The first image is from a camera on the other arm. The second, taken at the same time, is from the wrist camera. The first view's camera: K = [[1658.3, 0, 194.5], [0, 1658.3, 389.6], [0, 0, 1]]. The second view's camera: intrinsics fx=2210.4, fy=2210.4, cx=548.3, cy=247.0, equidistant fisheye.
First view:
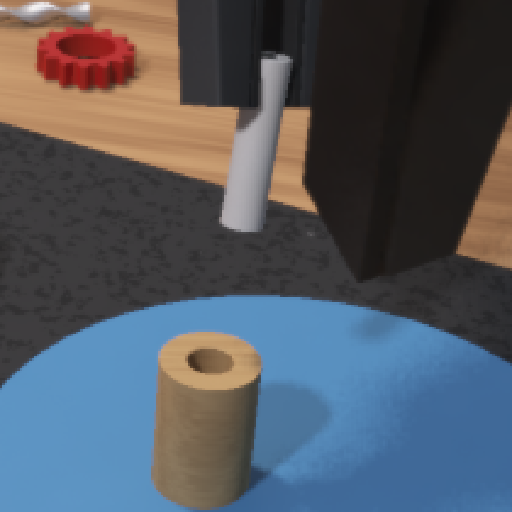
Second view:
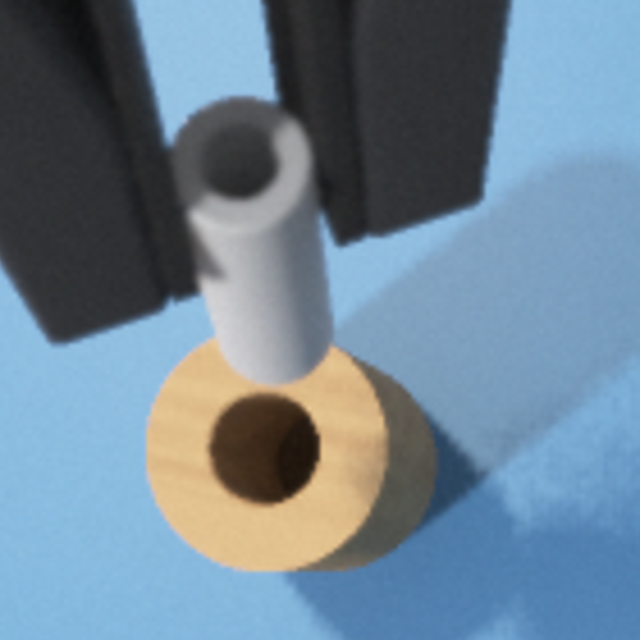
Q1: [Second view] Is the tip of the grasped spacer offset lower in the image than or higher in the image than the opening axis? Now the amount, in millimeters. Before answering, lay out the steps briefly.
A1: Leading end at [275, 328], opening at [264, 448]
Gap along the axis ≈ 24.9 mm
Pushed straight in, it lands at [341, 362]
Its miss has a component of 85.8 px toward the top of the picture
Scale that way ≈ 12.71 px/mm
Offset = 85.8 / 12.71 = 6.8 mm
=> higher, 6.8 mm
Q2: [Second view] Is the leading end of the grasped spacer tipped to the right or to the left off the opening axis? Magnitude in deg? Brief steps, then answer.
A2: Leading end at [275, 328]
30 mm back along its center line: [241, 170]
If it were straight, that would be at [161, 270]
The difference has a component of 74.4 px to the right
At about 17.8 px/mm, that's 74.4 / 17.8 = 4.2 mm
Its tail end leans asin(4.2 / 30) = 8° that way, so its leading end points to the left
=> left, 8 deg
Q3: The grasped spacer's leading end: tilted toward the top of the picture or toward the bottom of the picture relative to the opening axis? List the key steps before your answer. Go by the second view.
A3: Leading end at [275, 328]
30 mm back along its center line: [241, 170]
If it were straight, that would be at [161, 270]
The difference has a component of 100.5 px toward the top of the picture
At about 18.2 px/mm, that's 100.5 / 18.2 = 5.5 mm
Its tail end leans asin(5.5 / 30) = 11° that way, so its leading end points toward the bottom of the picture
=> down
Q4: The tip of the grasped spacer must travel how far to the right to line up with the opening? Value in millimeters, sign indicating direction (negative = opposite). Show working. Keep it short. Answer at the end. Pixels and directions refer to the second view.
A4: Leading end at [275, 328], opening at [264, 448]
Gap along the axis ≈ 24.9 mm
Pushed straight in, it lands at [341, 362]
Its miss has a component of 75.9 px to the right
Scale that way ≈ 12.48 px/mm
Offset = 75.9 / 12.48 = 6.1 mm
=> -6.1
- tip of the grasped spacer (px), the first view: [241, 224]
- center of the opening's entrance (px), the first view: [210, 360]
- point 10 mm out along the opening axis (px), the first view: [214, 315]
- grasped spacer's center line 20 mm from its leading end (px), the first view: [259, 118]
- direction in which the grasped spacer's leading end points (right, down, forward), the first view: [-0.15, 0.91, 0.38]
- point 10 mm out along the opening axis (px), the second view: [236, 441]
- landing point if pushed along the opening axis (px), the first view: [230, 337]
